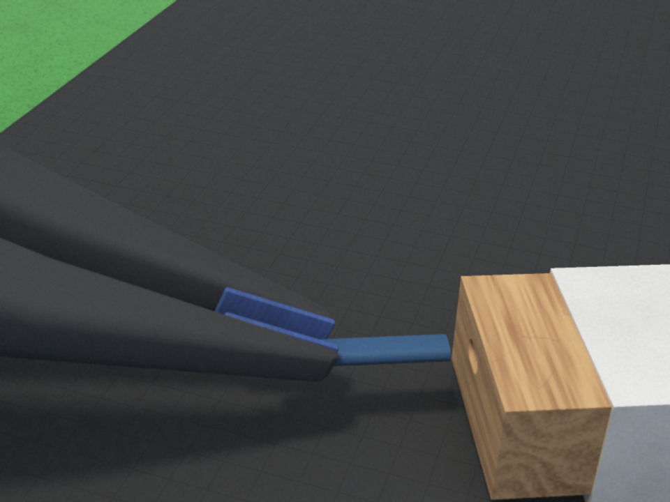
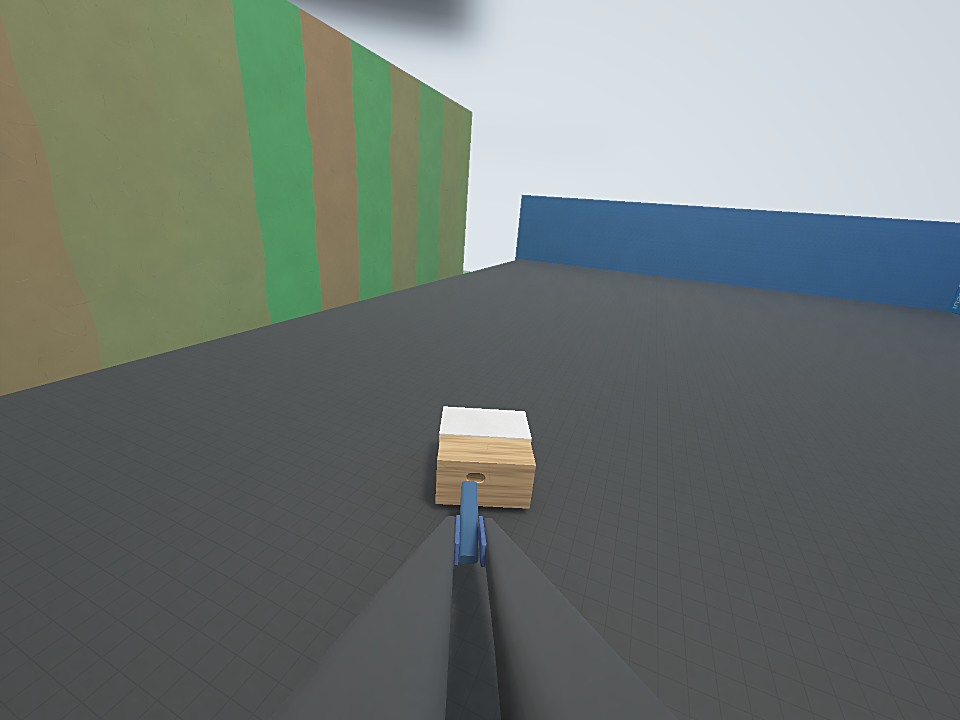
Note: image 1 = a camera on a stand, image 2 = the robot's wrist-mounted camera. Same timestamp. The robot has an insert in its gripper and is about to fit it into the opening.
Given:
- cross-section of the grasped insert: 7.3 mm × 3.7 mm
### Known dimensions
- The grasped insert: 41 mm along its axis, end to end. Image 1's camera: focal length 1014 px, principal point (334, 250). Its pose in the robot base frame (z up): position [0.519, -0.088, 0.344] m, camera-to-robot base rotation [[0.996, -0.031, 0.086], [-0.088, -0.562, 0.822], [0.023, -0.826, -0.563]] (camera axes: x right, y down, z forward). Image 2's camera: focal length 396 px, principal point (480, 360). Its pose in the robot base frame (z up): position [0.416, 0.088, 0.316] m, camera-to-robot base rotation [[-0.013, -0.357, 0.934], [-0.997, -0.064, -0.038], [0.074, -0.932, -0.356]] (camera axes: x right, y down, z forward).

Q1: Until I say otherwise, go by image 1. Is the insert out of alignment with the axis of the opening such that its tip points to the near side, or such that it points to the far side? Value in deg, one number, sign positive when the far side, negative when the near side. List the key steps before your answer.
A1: If it were straight, the insert would be seen about 79° from end-on
It's seen about 79° from end-on
Its tail end leans 79 - 79 = 0°
Answer: 0
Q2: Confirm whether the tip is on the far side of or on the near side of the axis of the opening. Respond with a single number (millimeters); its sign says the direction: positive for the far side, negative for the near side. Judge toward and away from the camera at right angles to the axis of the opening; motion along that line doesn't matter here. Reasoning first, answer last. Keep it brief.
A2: Image 1: tip at (447, 347), opening at (472, 356)
Image 2: tip at (469, 484), opening at (475, 478)
Let g be the gap along the axis, d the offset away from image 1's camera, and s the offset downward in image 1
s ≈ -2.1 mm
In image 1 it looks 5.5 mm out along the axis: 0.98 g + 0.21 d = 5.5
In image 2 it looks -2.8 mm across the axis (right is positive): -0.81 d + 0.59 s = -2.8
Solving: g = 5.2 mm, d = 1.9 mm
Answer: 1.9
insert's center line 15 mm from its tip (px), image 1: (380, 350)
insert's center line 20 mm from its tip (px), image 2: (468, 516)
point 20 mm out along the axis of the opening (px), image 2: (475, 508)
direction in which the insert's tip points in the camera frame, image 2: [-0.01, -0.36, 0.93]
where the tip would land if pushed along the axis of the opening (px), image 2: (469, 477)
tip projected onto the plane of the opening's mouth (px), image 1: (470, 346)
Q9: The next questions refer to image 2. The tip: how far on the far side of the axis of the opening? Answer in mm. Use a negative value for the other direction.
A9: -0.5
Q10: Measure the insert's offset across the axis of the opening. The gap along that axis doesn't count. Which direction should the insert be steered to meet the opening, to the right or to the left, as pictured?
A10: It should be steered to the right.
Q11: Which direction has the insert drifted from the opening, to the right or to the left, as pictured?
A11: It has drifted to the left.
